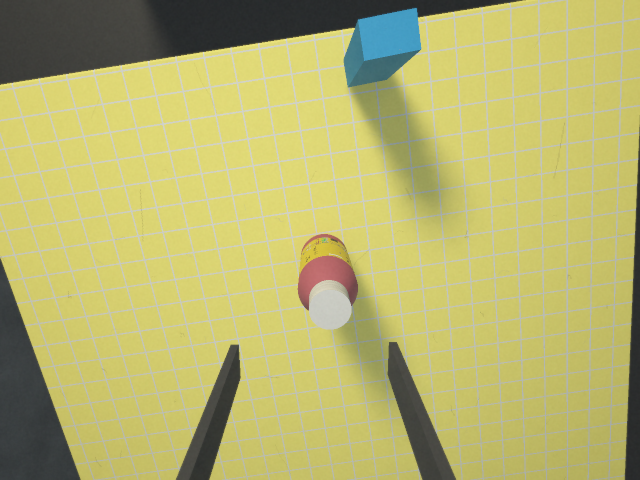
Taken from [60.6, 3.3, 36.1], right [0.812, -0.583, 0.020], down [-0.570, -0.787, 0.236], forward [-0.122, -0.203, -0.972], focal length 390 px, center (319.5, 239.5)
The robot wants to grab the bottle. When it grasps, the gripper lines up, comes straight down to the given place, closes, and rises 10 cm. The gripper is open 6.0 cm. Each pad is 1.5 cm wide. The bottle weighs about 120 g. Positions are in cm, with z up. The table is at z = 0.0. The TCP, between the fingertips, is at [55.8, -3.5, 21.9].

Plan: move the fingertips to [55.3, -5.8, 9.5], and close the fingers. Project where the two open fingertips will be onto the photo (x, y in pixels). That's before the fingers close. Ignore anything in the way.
[284, 295] and [366, 293]

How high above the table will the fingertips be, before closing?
9.5 cm

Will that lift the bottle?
Yes.
